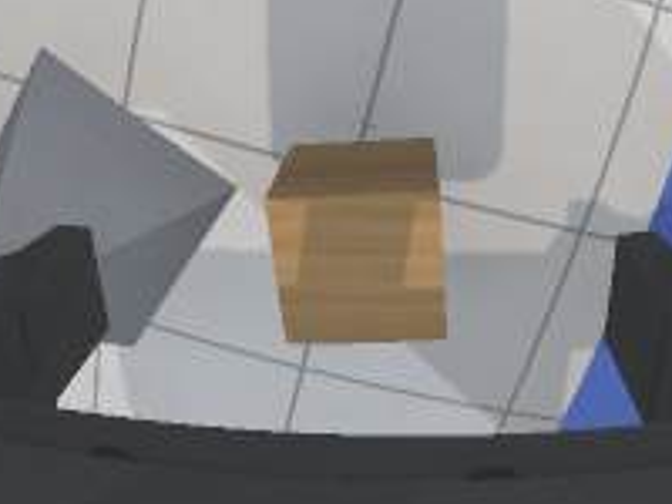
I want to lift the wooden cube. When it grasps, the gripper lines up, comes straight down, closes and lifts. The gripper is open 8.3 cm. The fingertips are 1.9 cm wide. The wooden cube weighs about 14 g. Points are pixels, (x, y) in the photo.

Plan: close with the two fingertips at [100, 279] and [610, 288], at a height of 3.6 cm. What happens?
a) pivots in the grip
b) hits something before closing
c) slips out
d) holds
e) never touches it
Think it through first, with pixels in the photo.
Way in: clear.
Between the pads: nothing. They close 0.8 cm short of it.
Answer: e
